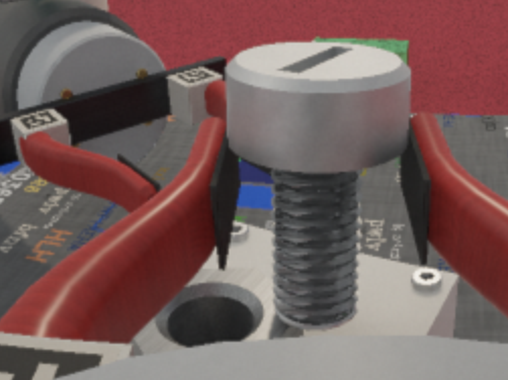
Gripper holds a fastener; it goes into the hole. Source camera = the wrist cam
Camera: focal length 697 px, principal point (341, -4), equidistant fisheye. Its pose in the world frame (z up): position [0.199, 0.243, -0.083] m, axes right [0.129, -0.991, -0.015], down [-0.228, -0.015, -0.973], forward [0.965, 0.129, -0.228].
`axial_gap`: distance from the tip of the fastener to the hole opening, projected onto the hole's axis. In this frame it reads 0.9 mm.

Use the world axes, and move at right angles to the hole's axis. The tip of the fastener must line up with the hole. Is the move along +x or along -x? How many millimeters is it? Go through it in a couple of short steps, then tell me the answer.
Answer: Move right ≈ -19.9 mm, along [0.28, -0.96, 0.00]
Move farther from the camera ≈ 1.9 mm, along [0.96, 0.28, 0.00]
x: -19.9 × 0.28 + 1.9 × 0.96 = -3.7 mm
Answer: 3.7 mm -x

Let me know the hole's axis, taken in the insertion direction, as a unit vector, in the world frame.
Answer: [0.00, 0.00, -1.00]

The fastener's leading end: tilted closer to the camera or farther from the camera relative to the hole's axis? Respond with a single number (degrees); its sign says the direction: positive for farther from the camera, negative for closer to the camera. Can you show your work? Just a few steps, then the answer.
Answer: If it were straight, the fastener would be seen about 51° from end-on
It's seen about 56° from end-on
Its rear end leans 56 - 51 = 5° farther from the camera, so its leading end points closer to the camera
Answer: -5

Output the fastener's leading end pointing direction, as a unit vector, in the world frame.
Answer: [-0.10, 0.02, -0.99]

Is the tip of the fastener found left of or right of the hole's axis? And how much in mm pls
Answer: 19.9 mm right

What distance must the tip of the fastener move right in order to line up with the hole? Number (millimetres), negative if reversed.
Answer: -19.9

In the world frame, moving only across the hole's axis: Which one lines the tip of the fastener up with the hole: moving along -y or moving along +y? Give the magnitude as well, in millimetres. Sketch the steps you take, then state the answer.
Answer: Move right ≈ -19.9 mm, along [0.28, -0.96, 0.00]
Move farther from the camera ≈ 1.9 mm, along [0.96, 0.28, 0.00]
y: -19.9 × -0.96 + 1.9 × 0.28 = 19.6 mm
Answer: 19.6 mm +y

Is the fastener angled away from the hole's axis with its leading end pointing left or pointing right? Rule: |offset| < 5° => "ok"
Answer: ok
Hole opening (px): (209, 313)
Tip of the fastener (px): (315, 308)
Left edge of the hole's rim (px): (165, 315)
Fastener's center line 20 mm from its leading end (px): (316, 214)
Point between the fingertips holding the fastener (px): (319, 148)
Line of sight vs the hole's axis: 51°
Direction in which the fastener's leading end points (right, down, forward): [-0.02, 0.99, 0.14]
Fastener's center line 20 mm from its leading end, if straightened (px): (311, 219)
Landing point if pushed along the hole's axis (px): (315, 312)
